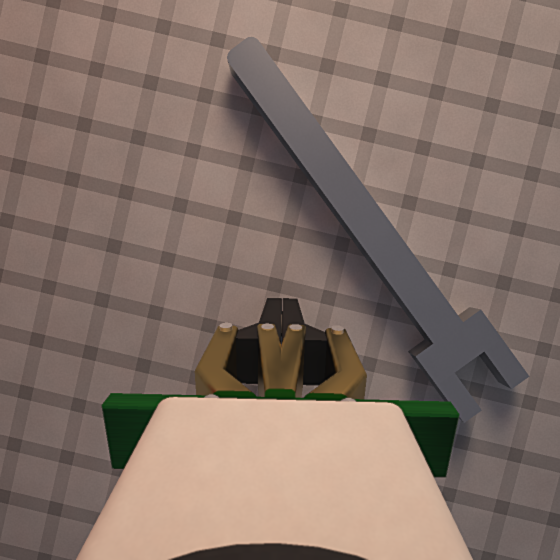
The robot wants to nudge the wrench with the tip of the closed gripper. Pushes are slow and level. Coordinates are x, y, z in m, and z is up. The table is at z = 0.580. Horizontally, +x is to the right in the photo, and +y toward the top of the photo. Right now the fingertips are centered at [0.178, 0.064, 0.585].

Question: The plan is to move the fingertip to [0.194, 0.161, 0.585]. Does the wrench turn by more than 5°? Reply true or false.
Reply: true

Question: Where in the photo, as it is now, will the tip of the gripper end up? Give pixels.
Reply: [317, 109]

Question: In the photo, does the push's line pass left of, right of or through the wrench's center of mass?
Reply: Left of it

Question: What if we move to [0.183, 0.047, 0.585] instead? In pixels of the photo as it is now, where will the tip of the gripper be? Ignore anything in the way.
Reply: [293, 352]

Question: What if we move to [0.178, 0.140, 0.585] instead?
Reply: [281, 155]

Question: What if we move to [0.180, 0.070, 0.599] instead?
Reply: [287, 308]
